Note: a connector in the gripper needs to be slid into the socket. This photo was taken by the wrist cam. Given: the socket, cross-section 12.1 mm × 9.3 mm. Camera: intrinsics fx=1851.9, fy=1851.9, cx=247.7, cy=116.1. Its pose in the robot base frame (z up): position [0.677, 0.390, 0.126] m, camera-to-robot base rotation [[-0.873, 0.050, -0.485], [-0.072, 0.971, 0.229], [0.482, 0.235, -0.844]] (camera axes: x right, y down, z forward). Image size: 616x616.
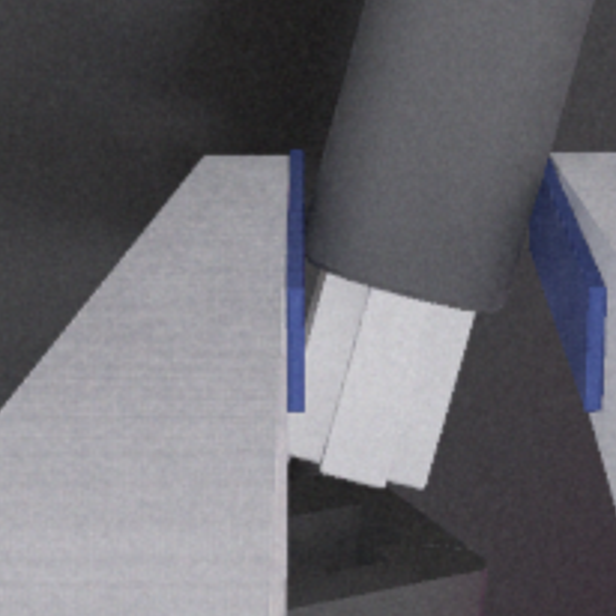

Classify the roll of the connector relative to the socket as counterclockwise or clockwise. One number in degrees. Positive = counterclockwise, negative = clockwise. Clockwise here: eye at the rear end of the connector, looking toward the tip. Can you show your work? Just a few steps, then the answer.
Across its tip, its midline runs from (277, 439) to (420, 476)
Matched to the socket, that would run from (287, 454) to (407, 462)
So it's rolled about 30° clockwise
=> -30
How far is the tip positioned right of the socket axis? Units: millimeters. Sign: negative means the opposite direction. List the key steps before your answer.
Tip at (348, 458), socket at (320, 534)
Gap along the axis ≈ 6.2 mm
Pushed straight in, it lands at (342, 531)
Its miss has a component of 21.2 px right
Scale that way ≈ 12.68 px/mm
Offset = 21.2 / 12.68 = 1.7 mm
=> 1.7
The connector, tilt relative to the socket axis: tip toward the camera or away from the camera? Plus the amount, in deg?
toward, 6 degrees
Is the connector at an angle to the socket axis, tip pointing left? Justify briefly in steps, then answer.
Tip at (348, 458)
30 mm back along its center line: (452, 91)
If it were straight, that would be at (382, 85)
The difference has a component of 70.7 px right
At about 13.3 px/mm, that's 70.7 / 13.3 = 5.3 mm
Its rear end leans asin(5.3 / 30) = 10° that way, so its tip points left
=> yes
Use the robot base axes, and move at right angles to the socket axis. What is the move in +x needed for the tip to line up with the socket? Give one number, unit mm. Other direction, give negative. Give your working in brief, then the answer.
Move right ≈ -1.7 mm, along [-0.83, 0.00, 0.55]
Move away from the camera ≈ -0.9 mm, along [-0.55, 0.00, -0.83]
x: -1.7 × -0.83 + -0.9 × -0.55 = 1.9 mm
=> 1.9
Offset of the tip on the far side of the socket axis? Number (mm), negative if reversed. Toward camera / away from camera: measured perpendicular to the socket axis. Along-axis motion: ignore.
0.9
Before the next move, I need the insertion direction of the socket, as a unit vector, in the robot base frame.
[0.00, 1.00, 0.00]
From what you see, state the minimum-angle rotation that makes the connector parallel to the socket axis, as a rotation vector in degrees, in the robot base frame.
[1, 0, 12]
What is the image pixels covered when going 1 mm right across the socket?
12.7
